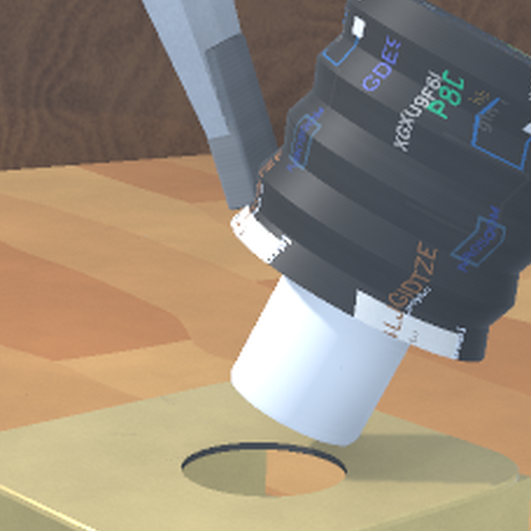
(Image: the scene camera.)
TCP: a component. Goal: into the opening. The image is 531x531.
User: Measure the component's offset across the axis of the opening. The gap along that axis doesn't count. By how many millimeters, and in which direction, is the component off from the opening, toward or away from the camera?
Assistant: 9 mm away from the camera
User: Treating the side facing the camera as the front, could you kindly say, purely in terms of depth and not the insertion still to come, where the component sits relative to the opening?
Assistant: Behind it
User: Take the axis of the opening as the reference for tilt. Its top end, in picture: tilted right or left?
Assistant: right
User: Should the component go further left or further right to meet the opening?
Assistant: left
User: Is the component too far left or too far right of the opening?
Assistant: right
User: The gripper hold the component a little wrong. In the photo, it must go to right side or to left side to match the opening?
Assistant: Left side
